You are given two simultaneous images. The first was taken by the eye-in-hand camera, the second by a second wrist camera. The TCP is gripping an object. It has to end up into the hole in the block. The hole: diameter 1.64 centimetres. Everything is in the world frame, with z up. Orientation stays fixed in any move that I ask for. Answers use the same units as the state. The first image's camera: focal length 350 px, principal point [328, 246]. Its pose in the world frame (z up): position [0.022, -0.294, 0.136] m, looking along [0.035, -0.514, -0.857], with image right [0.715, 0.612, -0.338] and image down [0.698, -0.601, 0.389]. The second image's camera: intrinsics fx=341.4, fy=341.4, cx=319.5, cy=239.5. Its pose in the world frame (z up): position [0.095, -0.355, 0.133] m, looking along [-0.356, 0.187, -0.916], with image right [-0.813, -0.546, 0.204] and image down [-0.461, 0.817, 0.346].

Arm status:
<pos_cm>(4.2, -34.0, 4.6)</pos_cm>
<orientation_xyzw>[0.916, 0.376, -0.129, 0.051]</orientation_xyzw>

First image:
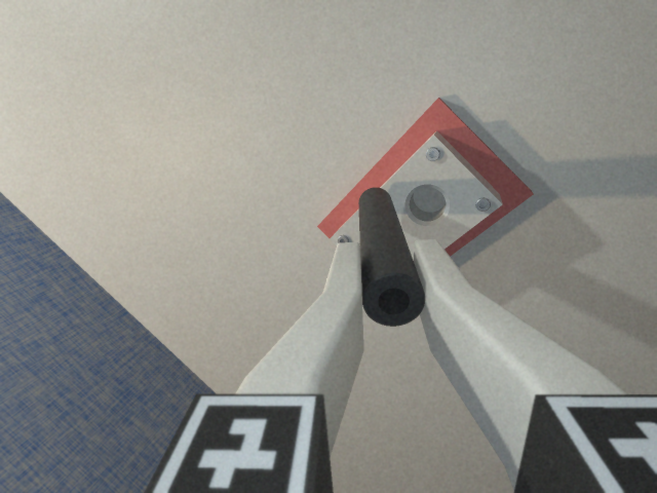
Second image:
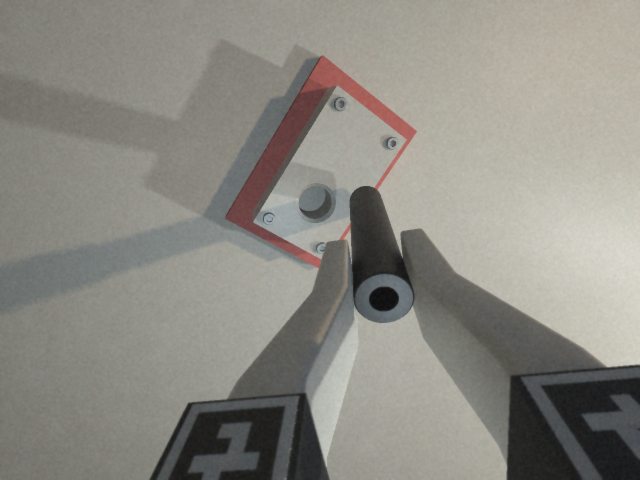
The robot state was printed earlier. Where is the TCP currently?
(4.2, -34.0, 4.6)
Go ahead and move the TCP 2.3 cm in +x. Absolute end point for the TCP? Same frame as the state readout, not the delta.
(6.5, -34.0, 4.6)
